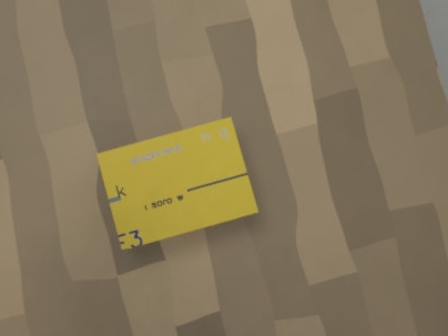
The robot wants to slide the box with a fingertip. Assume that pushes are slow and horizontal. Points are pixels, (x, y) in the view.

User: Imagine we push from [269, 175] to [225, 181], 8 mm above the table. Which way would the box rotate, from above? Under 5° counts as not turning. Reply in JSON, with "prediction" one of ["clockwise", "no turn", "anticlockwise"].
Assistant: {"prediction": "no turn"}
